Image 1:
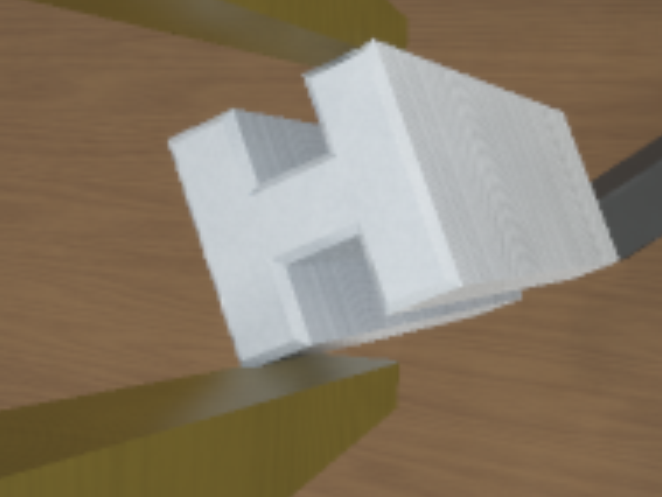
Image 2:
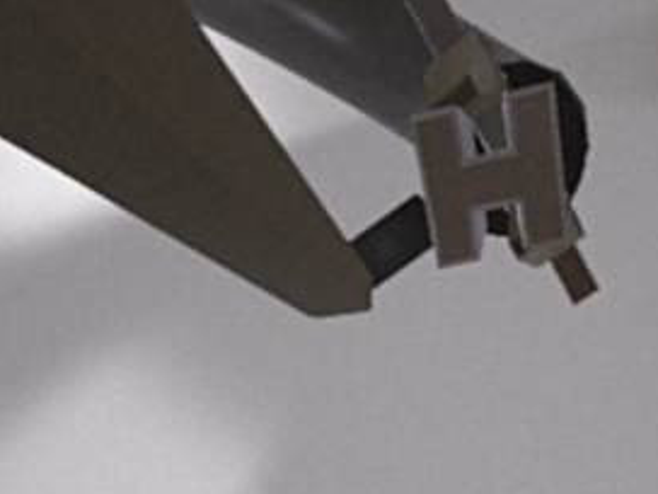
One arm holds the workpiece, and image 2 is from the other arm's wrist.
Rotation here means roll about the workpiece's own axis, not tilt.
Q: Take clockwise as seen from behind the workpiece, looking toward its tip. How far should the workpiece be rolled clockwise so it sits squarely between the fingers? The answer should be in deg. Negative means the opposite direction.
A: 23
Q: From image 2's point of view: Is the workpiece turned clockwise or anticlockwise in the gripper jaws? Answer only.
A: Clockwise
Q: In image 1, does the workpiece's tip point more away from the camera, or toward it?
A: Away
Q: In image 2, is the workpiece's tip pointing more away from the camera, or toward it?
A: Toward
